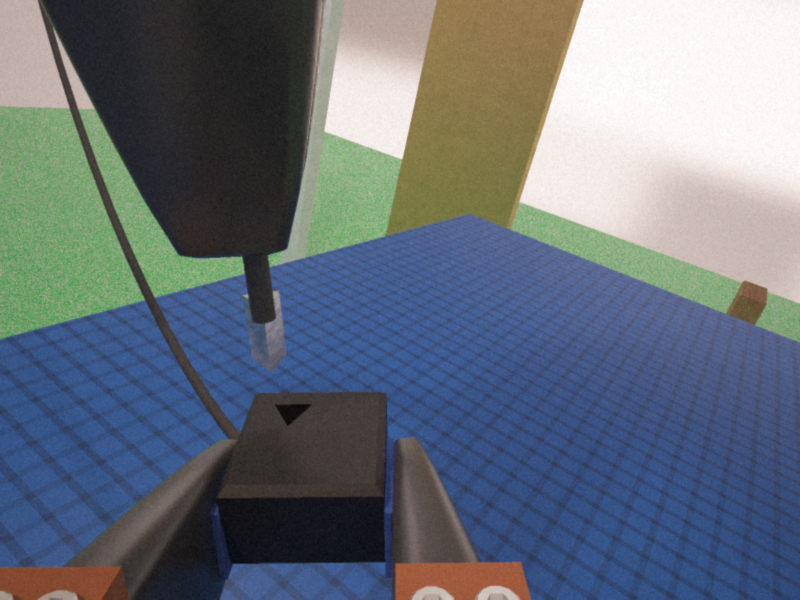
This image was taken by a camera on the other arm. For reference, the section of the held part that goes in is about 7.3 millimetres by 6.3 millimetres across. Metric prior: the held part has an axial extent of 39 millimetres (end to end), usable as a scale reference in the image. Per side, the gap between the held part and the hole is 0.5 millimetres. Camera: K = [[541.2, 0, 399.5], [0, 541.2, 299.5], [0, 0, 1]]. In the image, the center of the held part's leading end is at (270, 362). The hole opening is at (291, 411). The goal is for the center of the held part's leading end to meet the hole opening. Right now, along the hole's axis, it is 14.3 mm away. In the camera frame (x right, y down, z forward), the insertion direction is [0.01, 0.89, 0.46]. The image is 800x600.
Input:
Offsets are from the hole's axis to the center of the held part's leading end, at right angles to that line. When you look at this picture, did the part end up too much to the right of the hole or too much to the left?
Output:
left
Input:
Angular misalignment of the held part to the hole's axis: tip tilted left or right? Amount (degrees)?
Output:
0.0°
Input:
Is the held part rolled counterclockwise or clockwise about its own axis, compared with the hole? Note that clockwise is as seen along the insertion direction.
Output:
counterclockwise
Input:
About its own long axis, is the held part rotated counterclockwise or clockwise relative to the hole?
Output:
counterclockwise
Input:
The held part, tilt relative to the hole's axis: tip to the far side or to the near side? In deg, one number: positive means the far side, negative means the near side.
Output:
0.0
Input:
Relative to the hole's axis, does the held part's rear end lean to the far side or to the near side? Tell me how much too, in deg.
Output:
0.0°
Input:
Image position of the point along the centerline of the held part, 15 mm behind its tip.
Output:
(261, 300)
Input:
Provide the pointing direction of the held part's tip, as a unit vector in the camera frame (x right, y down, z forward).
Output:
[0.01, 0.89, 0.46]
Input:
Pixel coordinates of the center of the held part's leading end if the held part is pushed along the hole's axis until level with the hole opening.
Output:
(277, 414)
